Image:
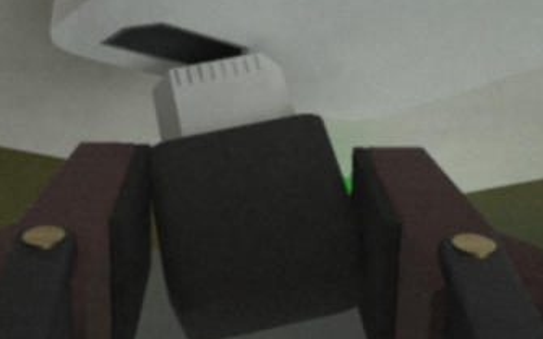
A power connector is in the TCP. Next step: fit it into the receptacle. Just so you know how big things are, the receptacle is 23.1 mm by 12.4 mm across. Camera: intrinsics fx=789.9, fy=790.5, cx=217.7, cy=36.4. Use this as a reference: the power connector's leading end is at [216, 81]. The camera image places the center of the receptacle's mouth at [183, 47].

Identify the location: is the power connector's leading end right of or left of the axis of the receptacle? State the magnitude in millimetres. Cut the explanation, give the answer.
6.0 mm right
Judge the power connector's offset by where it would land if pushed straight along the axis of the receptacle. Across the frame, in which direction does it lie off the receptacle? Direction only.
right
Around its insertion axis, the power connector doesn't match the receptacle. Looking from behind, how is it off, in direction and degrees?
Counter-clockwise by 36°
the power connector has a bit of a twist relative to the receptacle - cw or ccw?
ccw
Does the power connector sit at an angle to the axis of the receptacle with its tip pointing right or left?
Left
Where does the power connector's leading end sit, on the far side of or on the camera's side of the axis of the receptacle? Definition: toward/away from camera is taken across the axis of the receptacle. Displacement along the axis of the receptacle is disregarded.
Far side
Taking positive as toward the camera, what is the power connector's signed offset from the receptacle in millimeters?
-2.9 mm
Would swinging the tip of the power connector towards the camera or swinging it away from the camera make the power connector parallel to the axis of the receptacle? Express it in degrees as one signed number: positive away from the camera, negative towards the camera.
-19
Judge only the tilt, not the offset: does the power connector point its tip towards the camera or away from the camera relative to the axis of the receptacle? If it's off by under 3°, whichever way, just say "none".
Away
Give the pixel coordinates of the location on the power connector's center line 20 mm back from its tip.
[241, 179]
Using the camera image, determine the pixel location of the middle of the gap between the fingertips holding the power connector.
[250, 206]
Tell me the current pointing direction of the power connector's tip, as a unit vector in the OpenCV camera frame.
[-0.20, -0.74, 0.65]
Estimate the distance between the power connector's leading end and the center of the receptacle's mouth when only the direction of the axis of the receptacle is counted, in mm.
5.0
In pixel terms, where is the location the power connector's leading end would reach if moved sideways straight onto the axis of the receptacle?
[182, 74]
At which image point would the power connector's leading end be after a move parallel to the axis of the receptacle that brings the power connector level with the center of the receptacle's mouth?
[217, 55]
